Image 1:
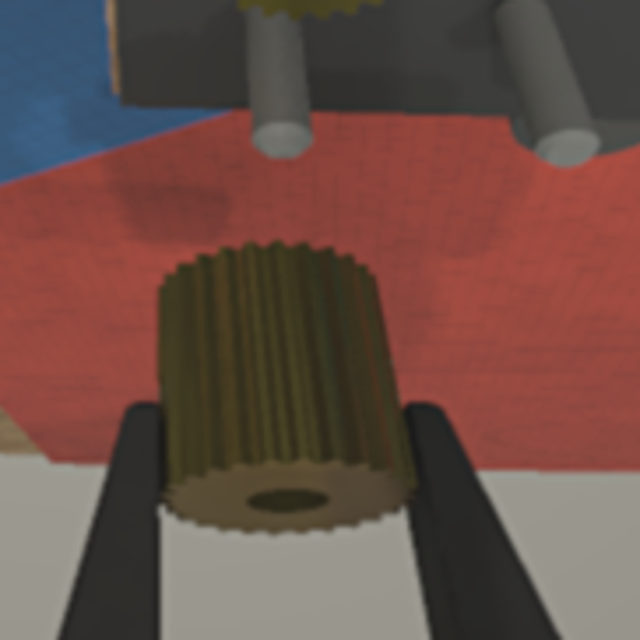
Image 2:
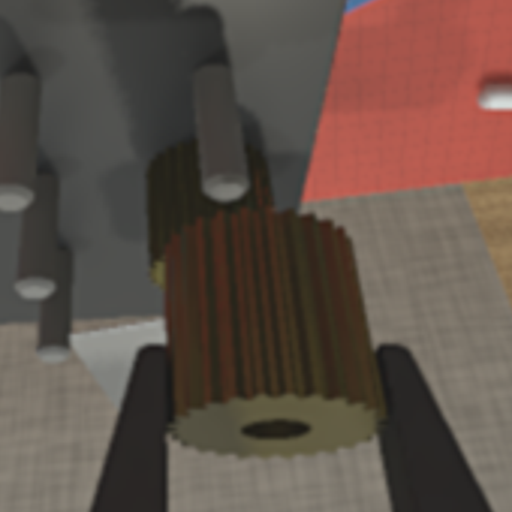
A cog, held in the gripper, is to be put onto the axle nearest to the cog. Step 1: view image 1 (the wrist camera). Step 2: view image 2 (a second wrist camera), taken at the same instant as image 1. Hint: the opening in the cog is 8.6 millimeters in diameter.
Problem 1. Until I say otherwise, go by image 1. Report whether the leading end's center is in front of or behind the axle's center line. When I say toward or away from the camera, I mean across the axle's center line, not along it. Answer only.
behind
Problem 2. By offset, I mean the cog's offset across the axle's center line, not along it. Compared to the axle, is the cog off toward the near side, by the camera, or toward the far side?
Toward the far side, 9 mm.
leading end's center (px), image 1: (266, 292)
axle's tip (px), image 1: (283, 146)
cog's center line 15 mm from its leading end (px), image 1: (280, 434)
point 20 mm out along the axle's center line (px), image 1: (297, 311)
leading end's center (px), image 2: (257, 251)
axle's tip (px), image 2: (226, 191)
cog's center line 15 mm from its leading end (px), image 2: (270, 373)
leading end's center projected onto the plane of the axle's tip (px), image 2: (244, 160)
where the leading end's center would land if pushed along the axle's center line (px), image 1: (259, 185)
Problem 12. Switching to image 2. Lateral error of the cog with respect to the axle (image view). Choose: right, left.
Right
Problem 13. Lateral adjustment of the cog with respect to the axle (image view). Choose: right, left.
Left
